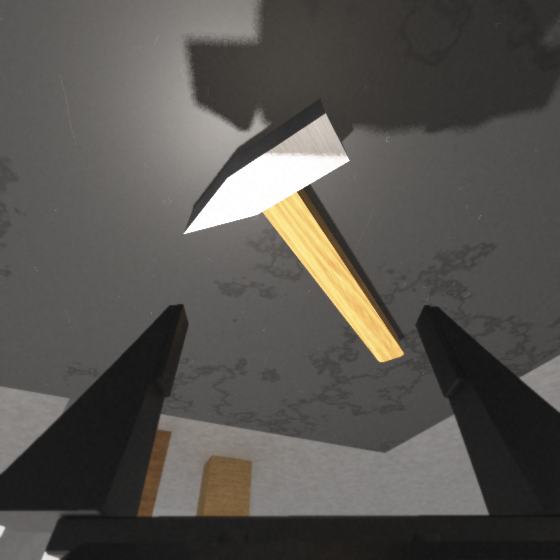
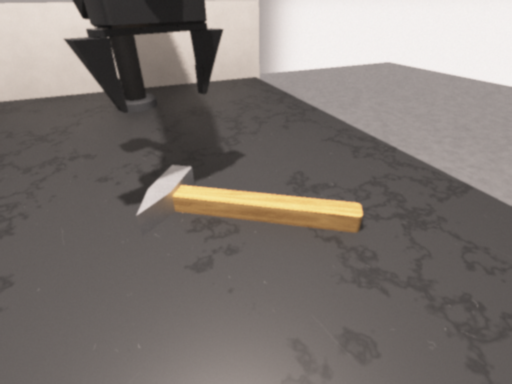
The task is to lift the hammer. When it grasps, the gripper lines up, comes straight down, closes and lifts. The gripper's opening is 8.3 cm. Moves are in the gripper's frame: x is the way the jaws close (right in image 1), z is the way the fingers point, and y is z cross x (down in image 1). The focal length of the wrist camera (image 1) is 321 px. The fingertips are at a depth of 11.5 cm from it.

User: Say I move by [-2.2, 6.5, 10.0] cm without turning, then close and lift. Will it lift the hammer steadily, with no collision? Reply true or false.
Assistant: false

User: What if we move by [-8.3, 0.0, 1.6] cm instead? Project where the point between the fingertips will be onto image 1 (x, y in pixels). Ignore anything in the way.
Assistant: [87, 282]

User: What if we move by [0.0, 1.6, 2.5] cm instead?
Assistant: [297, 295]
